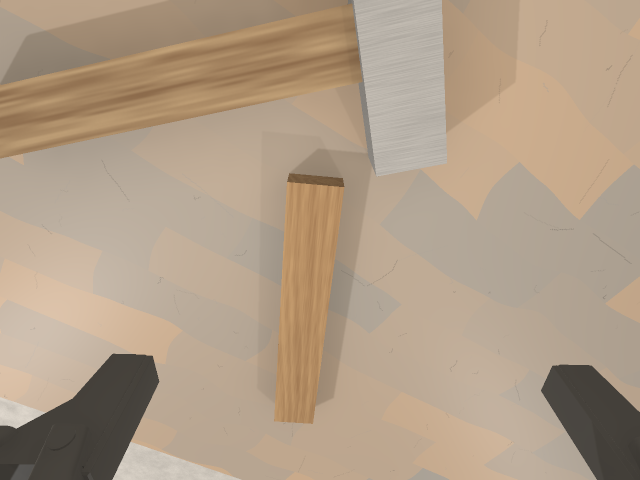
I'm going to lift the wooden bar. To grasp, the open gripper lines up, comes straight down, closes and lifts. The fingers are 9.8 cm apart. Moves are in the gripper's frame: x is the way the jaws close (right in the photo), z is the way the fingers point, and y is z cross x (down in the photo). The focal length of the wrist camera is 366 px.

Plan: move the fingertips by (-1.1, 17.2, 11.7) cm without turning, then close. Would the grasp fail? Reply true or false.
false
